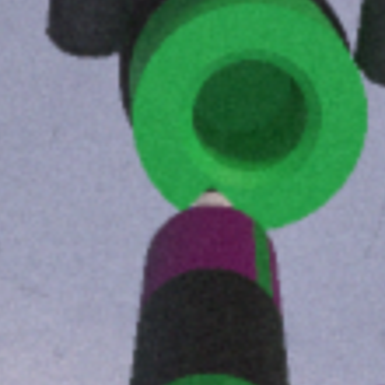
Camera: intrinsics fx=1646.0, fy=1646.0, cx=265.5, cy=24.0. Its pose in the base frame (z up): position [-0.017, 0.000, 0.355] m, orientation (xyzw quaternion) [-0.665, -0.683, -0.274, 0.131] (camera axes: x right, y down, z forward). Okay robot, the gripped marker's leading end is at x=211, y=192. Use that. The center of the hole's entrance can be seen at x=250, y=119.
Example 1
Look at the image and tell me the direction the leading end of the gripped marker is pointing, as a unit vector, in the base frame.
[-0.02, 0.52, -0.85]
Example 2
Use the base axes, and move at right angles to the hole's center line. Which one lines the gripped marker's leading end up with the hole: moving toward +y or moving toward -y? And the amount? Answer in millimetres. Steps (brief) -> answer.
Move to the right ≈ 7.2 mm, along [-0.32, 0.84, 0.44]
Move further from the camera ≈ -5.9 mm, along [0.95, 0.29, 0.13]
y: 7.2 × 0.84 + -5.9 × 0.29 = 4.3 mm
Answer: 4.3 mm +y
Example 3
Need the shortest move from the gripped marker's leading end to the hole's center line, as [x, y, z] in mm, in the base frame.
[-7.9, 4.3, 2.4]
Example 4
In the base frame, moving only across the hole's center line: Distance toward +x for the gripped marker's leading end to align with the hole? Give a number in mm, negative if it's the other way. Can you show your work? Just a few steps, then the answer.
Move to the right ≈ 7.2 mm, along [-0.32, 0.84, 0.44]
Move further from the camera ≈ -5.9 mm, along [0.95, 0.29, 0.13]
x: 7.2 × -0.32 + -5.9 × 0.95 = -7.9 mm
Answer: -7.9
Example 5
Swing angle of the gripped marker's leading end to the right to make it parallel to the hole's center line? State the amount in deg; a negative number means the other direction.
-4
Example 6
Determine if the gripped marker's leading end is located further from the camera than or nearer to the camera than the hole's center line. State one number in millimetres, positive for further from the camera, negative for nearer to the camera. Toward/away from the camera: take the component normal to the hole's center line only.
5.9
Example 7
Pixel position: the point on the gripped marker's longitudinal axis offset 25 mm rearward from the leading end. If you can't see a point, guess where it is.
x=211, y=260
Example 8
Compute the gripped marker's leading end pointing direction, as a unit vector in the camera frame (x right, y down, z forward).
[-0.03, -0.21, 0.98]
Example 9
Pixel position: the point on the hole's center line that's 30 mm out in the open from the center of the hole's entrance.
x=274, y=189
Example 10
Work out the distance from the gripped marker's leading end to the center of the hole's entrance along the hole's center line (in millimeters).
7.0
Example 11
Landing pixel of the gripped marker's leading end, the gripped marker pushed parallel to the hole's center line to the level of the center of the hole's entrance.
x=208, y=175
